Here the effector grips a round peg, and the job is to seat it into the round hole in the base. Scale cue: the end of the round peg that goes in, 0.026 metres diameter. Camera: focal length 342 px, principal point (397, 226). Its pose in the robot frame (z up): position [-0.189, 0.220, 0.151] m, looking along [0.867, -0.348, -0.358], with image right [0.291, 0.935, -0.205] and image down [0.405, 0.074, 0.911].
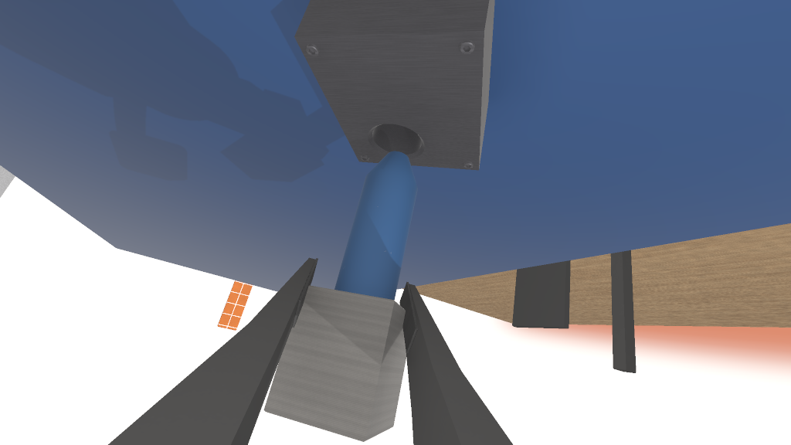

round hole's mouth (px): (395, 143)
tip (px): (398, 157)
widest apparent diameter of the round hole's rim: 50 px
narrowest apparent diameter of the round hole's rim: 29 px
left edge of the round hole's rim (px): (371, 136)
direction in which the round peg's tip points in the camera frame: [0.21, -0.91, 0.36]
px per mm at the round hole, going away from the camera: 1.1
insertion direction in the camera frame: [0.20, -0.91, 0.36]
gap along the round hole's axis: 11 mm
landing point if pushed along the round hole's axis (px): (402, 139)
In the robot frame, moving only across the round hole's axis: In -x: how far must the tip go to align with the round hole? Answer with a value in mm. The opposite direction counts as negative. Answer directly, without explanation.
-3
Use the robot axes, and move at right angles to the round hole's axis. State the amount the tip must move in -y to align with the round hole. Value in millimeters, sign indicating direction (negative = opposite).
5
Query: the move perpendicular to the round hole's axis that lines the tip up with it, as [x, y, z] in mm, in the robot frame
[3.1, -4.6, 0.0]
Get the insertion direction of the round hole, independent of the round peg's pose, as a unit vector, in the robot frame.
[0.00, 0.00, -1.00]
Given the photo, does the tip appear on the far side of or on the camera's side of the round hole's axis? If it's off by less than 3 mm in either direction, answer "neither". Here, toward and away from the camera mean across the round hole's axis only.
camera's side
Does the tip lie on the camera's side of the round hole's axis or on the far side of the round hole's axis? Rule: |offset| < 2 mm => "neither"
camera's side
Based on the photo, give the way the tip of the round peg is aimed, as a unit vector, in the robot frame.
[0.00, 0.00, -1.00]
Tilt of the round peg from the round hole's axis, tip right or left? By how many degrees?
right, 0.1°
